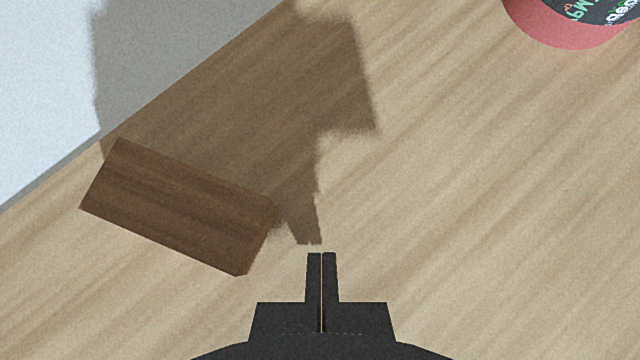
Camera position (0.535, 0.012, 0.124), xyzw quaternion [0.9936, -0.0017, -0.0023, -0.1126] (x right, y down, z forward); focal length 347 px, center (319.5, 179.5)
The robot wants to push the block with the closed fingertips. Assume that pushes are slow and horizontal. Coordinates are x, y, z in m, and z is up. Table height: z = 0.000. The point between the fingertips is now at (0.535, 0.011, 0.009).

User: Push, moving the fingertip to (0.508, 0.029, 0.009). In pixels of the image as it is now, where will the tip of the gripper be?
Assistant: (240, 210)

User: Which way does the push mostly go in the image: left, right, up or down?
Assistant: left

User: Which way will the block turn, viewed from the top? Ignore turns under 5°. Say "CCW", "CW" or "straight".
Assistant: CCW
